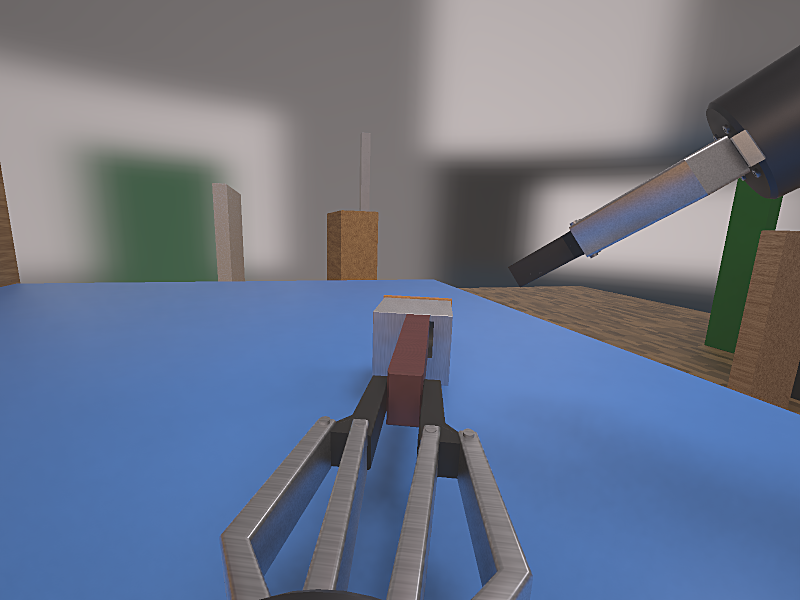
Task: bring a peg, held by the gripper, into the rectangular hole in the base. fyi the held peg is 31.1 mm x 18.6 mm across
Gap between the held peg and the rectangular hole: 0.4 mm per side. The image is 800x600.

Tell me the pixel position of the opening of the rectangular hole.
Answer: (421, 339)

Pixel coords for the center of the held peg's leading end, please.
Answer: (417, 332)

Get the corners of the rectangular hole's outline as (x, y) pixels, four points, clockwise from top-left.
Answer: (410, 320), (434, 321), (432, 358), (409, 356)

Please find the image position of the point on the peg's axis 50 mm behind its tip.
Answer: (412, 355)

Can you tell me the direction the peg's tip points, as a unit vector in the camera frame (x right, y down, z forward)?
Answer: [0.11, -0.23, 0.97]

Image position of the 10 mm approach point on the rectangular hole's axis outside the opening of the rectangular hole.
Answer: (420, 342)

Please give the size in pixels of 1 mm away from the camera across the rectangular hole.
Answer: 1.1

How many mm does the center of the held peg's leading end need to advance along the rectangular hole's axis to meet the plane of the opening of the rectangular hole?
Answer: Unclear at this size: about 0 to 21 mm. A closer look would settle it.

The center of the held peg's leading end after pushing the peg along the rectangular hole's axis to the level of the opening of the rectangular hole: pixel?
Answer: (418, 329)

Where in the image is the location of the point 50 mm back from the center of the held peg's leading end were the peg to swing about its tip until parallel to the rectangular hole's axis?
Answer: (413, 352)

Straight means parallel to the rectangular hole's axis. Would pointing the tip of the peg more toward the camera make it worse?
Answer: Yes

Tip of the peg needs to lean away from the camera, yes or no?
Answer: Yes

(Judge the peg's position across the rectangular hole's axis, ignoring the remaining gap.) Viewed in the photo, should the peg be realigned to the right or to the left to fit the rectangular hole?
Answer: Right

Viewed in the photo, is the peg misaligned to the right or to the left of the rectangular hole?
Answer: Left

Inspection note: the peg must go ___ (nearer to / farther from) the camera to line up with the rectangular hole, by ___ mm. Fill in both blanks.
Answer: Farther from, 7 mm
